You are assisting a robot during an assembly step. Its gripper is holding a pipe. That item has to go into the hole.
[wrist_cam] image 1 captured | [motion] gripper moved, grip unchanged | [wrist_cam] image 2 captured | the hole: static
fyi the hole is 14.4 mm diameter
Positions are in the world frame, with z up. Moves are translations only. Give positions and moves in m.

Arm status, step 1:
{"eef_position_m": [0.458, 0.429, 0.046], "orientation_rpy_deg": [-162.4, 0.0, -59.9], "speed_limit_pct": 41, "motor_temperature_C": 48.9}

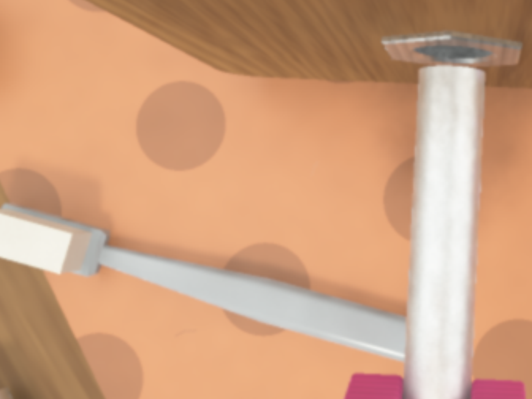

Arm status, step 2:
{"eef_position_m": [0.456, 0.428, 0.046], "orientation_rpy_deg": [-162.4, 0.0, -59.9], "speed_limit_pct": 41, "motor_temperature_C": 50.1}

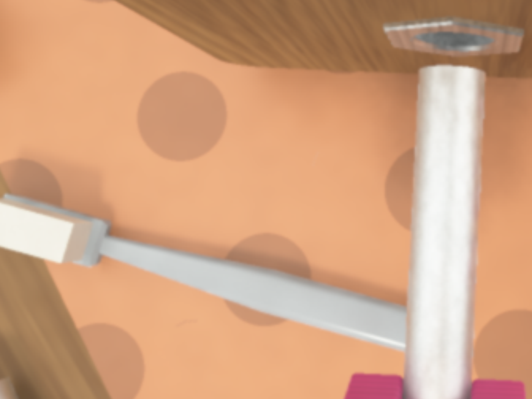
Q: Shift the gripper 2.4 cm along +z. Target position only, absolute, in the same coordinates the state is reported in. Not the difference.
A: [0.456, 0.428, 0.070]
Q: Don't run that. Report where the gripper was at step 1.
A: [0.458, 0.429, 0.046]
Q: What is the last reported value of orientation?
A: [-162.4, 0.0, -59.9]
